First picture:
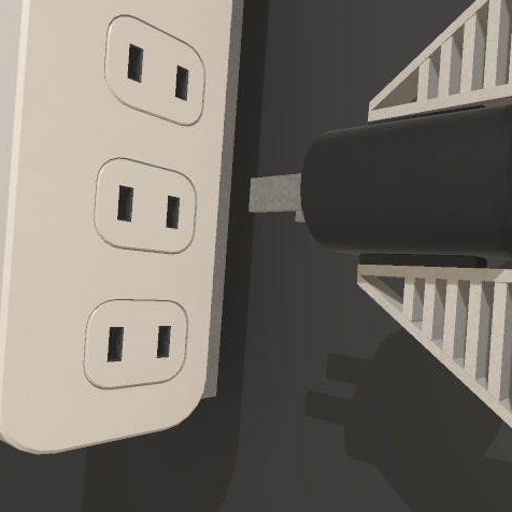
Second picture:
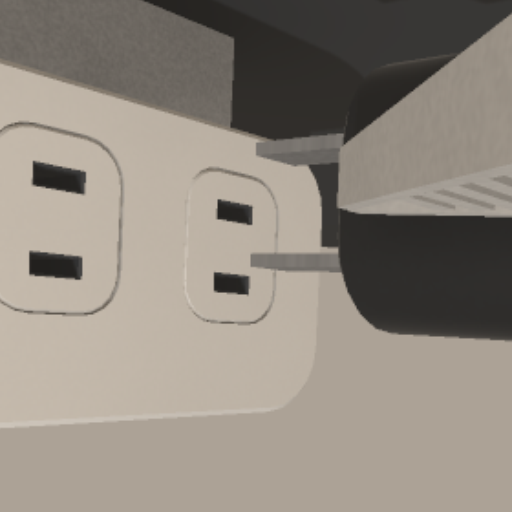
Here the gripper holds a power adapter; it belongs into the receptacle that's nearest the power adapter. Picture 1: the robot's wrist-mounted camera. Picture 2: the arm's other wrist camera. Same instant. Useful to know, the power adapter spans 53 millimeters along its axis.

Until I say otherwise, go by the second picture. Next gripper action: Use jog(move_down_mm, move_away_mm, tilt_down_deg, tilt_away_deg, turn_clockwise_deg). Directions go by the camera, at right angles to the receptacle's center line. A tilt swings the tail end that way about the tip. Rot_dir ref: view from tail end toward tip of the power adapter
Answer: jog(0.3, 0.0, 0, 0, 0)
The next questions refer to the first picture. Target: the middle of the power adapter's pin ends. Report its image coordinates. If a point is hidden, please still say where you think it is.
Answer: [275, 201]
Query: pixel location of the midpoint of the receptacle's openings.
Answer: [150, 208]
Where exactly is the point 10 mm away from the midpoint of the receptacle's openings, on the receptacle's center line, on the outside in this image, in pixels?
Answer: [174, 207]
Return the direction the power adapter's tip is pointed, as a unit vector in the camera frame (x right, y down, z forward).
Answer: [-0.82, -0.06, 0.56]
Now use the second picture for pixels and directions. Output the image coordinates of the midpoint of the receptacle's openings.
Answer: [58, 222]
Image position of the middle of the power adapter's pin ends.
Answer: [270, 208]
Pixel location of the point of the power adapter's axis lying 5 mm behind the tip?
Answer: [302, 207]
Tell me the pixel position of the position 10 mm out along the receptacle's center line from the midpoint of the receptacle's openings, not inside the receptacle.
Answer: [99, 219]
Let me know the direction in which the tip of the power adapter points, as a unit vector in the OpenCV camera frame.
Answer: [-0.83, -0.06, 0.55]
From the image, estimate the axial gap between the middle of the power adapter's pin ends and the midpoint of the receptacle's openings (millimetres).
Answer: 43.3
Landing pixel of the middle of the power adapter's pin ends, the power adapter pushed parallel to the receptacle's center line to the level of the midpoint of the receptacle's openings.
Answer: [58, 220]
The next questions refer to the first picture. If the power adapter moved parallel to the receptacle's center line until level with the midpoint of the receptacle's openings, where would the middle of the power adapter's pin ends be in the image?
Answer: [151, 208]
